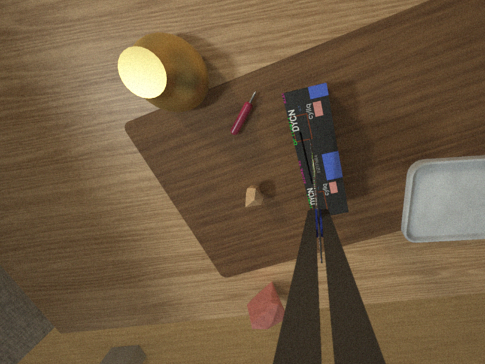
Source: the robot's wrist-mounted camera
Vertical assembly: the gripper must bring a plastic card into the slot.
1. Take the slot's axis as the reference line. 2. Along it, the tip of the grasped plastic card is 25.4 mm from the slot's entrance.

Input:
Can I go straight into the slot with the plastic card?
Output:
Not yet. Roll the plastic card 8° counterclockwise, as seen from its tail end. Move the plastic card 5.1 mm left and 1.6 mm away from the camera. Then guide it straight in.

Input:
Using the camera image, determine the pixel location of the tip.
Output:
(312, 166)

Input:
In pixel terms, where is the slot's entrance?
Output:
(306, 159)

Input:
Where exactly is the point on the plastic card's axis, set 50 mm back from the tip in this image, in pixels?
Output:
(315, 192)

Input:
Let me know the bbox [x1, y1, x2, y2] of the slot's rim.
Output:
[299, 132, 313, 183]

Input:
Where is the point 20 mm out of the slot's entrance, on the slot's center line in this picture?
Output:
(306, 166)

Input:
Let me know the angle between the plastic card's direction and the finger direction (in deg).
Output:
5°

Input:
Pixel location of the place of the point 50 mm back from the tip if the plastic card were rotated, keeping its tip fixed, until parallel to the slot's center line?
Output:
(314, 192)

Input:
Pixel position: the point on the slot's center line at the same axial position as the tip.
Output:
(306, 168)

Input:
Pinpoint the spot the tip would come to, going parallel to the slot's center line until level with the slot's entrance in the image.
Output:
(311, 157)
